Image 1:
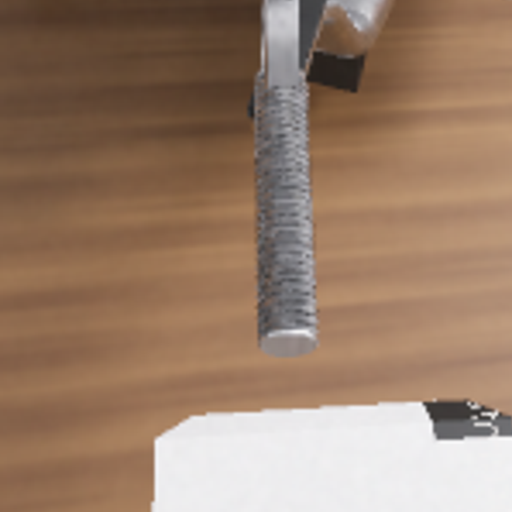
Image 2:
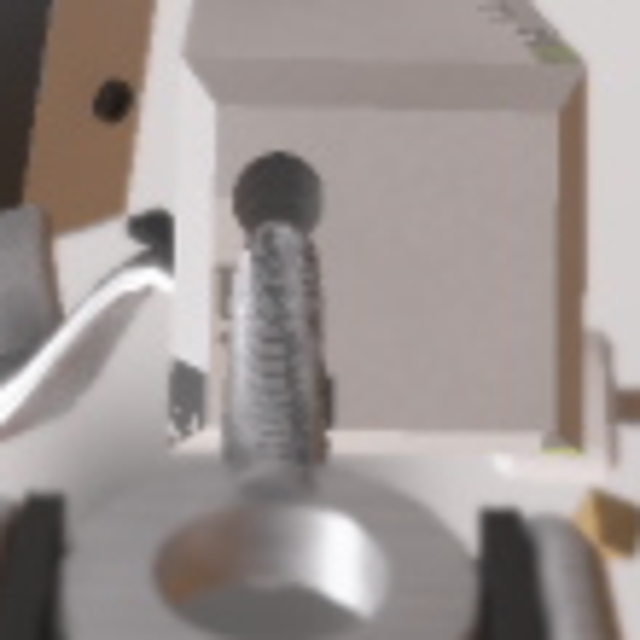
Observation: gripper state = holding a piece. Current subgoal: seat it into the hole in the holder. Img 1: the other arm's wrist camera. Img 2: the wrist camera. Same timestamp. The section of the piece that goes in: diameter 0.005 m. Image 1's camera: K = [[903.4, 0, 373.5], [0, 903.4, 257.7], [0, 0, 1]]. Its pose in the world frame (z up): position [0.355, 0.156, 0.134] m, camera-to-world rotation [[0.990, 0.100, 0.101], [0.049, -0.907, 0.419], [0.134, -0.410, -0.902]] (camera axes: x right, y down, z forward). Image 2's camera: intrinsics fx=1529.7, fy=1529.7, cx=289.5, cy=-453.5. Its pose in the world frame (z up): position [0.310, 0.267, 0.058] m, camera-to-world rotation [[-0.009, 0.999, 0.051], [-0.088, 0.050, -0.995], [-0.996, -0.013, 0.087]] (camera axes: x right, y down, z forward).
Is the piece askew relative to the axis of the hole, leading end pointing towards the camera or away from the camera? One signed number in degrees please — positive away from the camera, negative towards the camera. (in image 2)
-1.7

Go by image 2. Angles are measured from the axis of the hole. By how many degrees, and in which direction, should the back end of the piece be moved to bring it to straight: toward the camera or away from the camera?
1.7°, toward the camera

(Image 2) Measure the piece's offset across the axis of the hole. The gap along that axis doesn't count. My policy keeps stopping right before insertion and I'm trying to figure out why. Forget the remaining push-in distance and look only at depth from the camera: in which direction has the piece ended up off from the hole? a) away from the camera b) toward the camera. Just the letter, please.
a

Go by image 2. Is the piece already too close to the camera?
No

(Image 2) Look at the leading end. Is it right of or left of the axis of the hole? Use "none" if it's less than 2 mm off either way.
none

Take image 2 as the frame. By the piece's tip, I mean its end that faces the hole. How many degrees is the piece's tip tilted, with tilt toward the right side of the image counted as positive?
1.7°
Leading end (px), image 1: x=288, y=346
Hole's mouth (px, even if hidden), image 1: x=274, y=430
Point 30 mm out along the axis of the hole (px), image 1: x=257, y=117
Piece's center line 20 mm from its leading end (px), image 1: x=282, y=140
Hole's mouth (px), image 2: x=278, y=199
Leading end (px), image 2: x=278, y=264
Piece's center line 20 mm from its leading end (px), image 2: x=273, y=441
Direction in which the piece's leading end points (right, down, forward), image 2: [0.00, 0.06, 1.00]
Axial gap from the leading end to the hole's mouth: 6.9 mm
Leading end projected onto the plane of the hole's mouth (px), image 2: x=276, y=223
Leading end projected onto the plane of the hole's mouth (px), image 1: x=293, y=429
